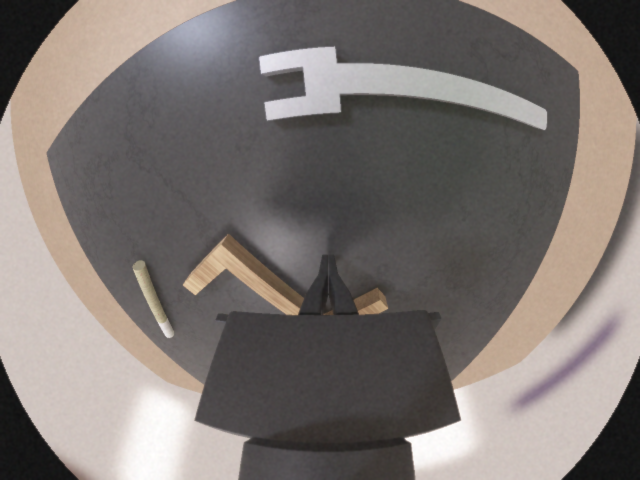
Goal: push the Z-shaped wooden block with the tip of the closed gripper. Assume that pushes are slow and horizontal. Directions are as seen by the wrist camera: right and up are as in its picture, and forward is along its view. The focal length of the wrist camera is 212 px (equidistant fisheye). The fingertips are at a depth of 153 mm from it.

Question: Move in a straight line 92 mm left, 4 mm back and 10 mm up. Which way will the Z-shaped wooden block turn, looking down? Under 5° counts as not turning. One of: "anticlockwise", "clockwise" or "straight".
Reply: anticlockwise
